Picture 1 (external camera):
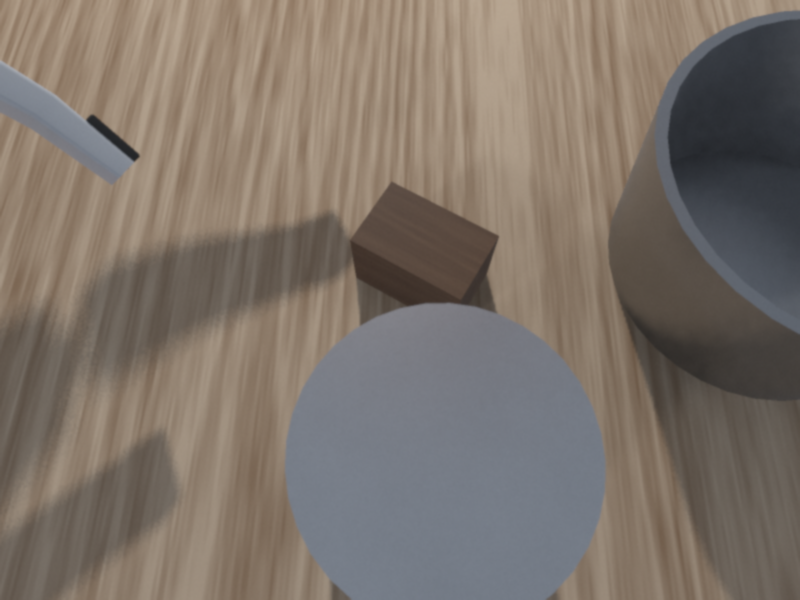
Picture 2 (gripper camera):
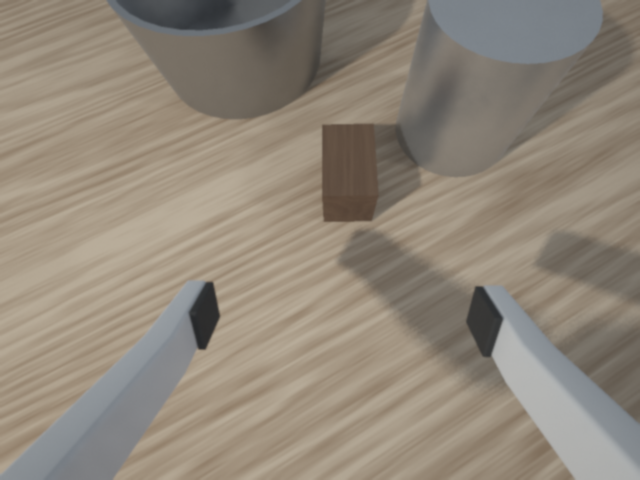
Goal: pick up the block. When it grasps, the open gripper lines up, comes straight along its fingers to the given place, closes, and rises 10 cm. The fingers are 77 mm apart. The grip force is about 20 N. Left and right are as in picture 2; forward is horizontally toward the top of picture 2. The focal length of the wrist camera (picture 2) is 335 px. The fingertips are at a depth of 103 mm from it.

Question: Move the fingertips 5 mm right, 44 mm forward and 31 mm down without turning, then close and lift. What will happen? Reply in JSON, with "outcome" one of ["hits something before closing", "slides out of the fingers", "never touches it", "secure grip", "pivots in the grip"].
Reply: {"outcome": "never touches it"}

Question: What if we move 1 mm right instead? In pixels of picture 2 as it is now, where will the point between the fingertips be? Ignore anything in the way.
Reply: [344, 301]

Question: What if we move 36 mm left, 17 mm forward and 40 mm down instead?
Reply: [257, 281]

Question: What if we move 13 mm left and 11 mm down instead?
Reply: [301, 307]
